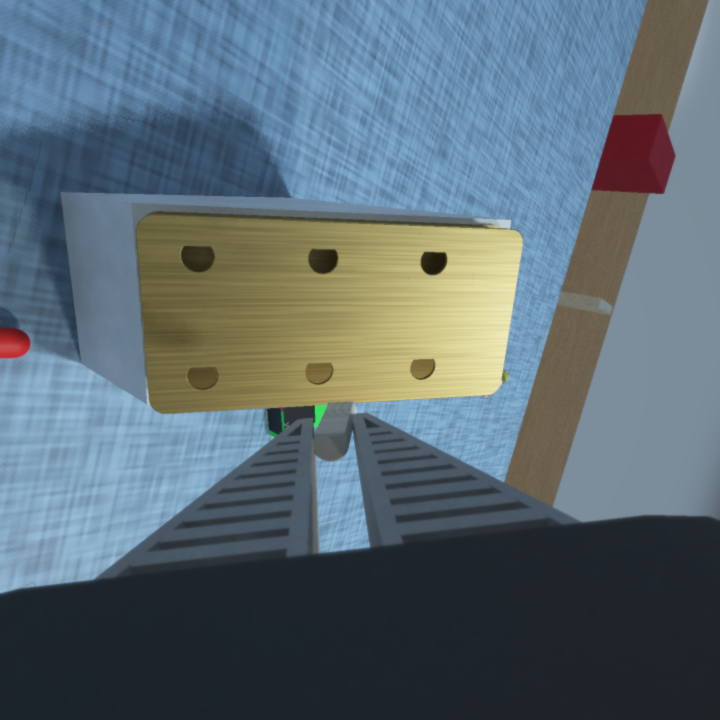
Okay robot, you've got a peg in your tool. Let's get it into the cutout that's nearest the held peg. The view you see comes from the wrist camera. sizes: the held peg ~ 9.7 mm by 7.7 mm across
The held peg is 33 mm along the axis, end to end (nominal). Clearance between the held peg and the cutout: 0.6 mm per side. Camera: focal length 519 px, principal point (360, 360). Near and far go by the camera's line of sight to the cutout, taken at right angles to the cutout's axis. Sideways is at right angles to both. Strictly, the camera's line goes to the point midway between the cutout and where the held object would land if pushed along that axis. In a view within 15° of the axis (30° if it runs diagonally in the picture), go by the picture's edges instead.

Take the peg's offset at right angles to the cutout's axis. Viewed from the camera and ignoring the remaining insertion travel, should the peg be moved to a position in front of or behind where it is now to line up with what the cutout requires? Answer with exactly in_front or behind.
behind

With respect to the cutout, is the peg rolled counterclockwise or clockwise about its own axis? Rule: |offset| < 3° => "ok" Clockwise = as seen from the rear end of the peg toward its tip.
Counterclockwise

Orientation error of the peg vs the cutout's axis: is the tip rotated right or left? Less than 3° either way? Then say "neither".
Right

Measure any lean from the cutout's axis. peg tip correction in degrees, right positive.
-12

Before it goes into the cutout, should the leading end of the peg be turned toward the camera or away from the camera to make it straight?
toward

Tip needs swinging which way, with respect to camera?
Toward the camera.
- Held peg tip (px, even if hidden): (341, 410)
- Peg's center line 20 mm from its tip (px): (335, 428)
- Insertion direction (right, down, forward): [-0.27, -0.33, 0.91]
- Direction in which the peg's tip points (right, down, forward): [0.05, -0.17, 0.98]
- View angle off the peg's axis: 16°
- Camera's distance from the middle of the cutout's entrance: 20.2 cm

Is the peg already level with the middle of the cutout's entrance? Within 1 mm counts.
No
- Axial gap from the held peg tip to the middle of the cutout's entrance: 38.1 mm
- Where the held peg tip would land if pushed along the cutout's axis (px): (318, 369)
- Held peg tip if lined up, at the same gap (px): (342, 412)
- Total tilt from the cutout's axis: 21°
